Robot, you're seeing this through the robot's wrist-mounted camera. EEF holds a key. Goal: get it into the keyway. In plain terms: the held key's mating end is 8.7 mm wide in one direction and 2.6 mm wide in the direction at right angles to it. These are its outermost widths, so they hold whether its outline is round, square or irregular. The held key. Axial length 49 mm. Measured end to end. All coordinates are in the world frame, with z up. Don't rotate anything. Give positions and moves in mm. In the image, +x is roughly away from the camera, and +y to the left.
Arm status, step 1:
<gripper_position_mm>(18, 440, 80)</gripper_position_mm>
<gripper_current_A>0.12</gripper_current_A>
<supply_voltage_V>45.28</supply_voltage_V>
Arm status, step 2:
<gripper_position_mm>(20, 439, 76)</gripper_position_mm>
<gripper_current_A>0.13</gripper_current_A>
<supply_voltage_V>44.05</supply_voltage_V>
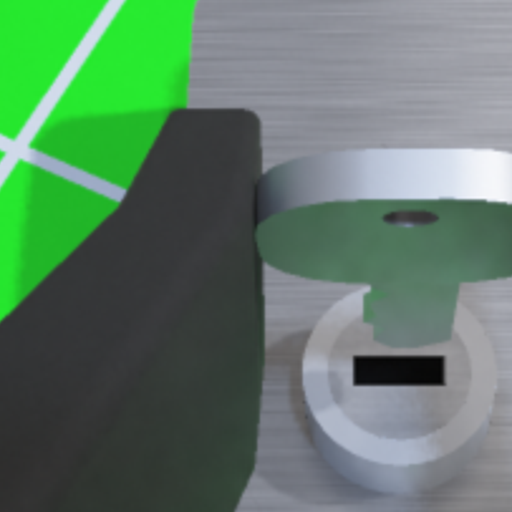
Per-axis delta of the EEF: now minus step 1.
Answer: (2, -1, -4)

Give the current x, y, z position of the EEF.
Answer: (20, 439, 76)

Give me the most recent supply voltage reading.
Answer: 44.05 V

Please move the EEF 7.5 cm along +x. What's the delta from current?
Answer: (75, 0, 0)
